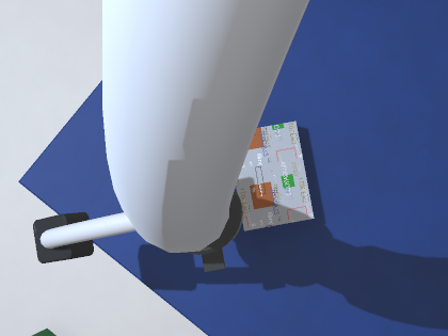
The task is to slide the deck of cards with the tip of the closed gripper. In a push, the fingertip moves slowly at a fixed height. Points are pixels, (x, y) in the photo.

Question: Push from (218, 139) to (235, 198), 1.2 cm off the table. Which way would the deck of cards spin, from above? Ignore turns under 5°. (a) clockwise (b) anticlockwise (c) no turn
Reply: c
